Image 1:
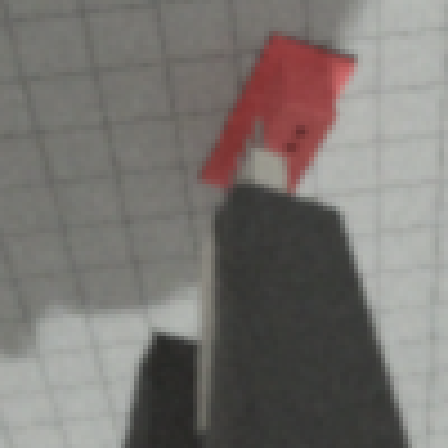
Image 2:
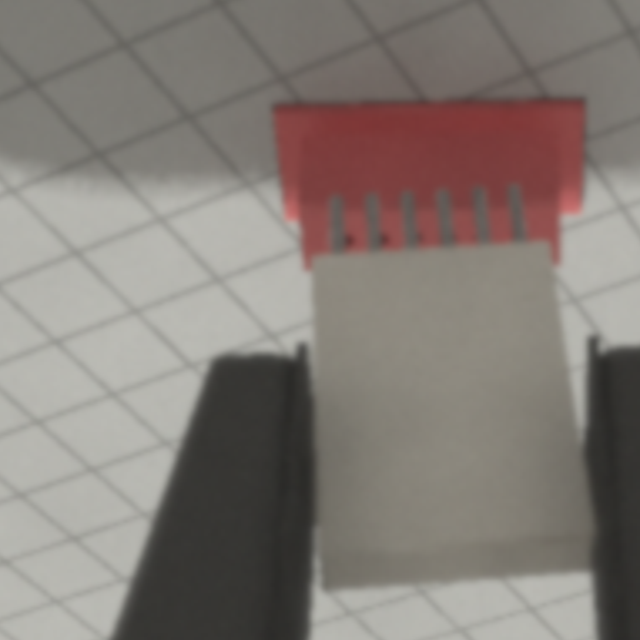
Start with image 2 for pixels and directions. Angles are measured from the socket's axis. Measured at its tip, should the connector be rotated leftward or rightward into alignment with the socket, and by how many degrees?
Rightward, 4°
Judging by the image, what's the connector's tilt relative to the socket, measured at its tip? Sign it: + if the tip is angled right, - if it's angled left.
-4°
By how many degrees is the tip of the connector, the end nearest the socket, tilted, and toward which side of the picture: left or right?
4° to the left
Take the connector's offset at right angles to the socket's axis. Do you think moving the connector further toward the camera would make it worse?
Yes
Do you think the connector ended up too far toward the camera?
Yes
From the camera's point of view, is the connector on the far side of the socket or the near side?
The near side
